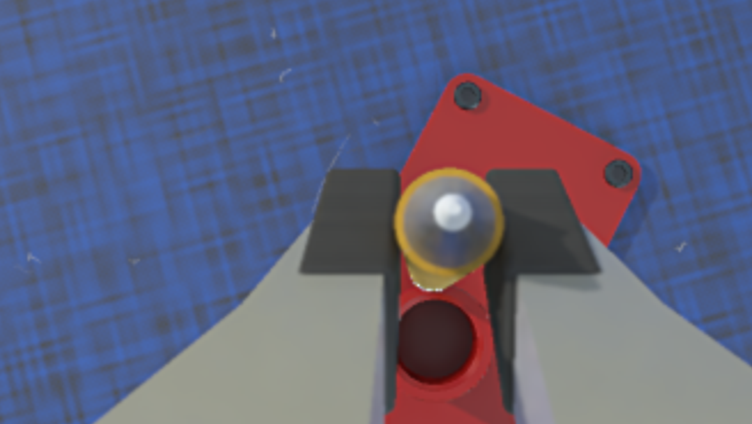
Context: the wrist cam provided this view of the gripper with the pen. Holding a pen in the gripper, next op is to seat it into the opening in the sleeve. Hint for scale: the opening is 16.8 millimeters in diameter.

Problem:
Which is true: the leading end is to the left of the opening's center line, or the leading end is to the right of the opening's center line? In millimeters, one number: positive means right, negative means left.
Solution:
0

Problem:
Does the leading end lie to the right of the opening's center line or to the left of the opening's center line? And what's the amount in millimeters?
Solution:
0 mm

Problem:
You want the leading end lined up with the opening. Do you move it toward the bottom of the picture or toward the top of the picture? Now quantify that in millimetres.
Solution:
Down, 15 mm

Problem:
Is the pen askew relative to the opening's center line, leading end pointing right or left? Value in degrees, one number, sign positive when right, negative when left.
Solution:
0

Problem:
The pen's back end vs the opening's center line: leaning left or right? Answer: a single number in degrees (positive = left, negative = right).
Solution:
0
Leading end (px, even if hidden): (432, 267)
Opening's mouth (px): (435, 342)
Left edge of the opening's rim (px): (392, 342)
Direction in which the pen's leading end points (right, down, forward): [0.00, 0.11, 0.99]
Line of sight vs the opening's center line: 2 deg
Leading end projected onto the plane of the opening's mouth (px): (432, 267)
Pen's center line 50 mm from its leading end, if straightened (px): (437, 256)
